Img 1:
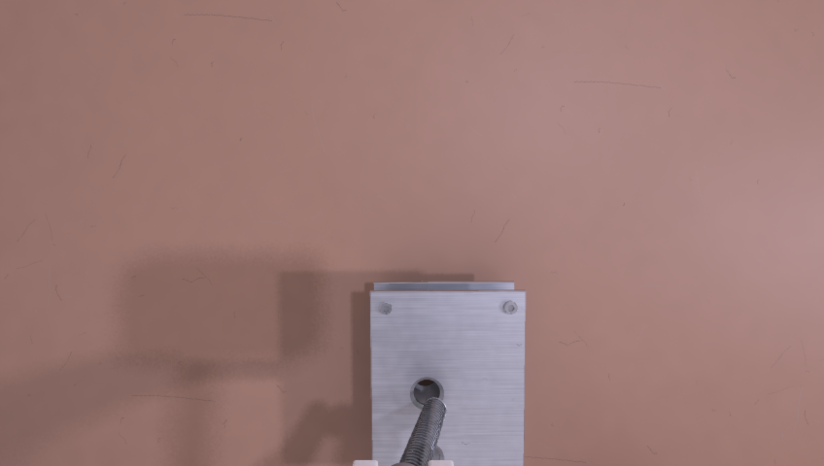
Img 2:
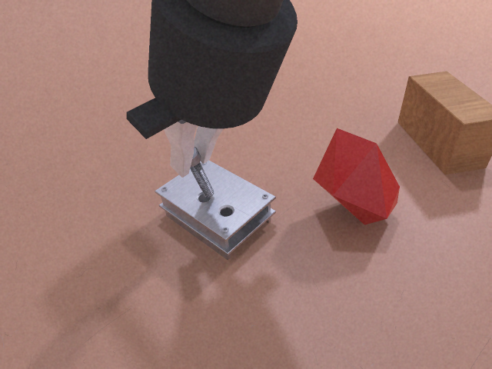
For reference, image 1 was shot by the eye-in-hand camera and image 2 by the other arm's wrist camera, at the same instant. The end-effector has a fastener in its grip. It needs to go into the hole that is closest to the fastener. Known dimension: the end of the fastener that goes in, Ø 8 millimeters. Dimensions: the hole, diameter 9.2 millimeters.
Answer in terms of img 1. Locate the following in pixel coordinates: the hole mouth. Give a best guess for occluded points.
[427, 393]
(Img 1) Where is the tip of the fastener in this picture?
[435, 408]
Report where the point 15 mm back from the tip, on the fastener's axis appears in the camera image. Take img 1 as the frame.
[426, 432]
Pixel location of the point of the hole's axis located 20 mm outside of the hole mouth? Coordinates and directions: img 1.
[430, 424]
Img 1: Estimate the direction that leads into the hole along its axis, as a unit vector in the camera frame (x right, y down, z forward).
[0.00, -0.06, 1.00]
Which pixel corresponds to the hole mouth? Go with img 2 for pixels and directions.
[204, 196]
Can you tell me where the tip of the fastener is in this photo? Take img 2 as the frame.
[209, 193]
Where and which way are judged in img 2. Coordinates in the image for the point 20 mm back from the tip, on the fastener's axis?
[200, 177]
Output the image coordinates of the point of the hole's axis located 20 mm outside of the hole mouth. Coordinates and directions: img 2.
[200, 176]
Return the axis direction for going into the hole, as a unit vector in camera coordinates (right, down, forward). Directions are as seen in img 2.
[0.06, 0.75, 0.66]
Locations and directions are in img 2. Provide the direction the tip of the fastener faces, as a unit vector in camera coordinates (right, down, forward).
[0.21, 0.58, 0.78]
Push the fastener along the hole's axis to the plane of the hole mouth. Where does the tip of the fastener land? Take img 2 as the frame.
[209, 196]
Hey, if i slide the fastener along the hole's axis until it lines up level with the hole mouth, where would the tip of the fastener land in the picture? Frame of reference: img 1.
[434, 402]
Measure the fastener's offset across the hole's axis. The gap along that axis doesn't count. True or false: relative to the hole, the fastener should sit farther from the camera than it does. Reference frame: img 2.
True
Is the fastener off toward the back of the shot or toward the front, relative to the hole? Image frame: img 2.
Toward the front
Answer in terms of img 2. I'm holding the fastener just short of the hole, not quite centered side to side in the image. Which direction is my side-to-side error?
Rightward.
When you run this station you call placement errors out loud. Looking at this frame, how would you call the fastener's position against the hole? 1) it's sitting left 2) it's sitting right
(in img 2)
2
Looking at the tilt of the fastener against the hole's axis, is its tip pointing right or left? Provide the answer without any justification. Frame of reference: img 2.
Right
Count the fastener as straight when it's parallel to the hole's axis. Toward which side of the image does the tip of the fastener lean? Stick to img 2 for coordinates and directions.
Right
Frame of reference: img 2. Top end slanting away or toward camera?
toward
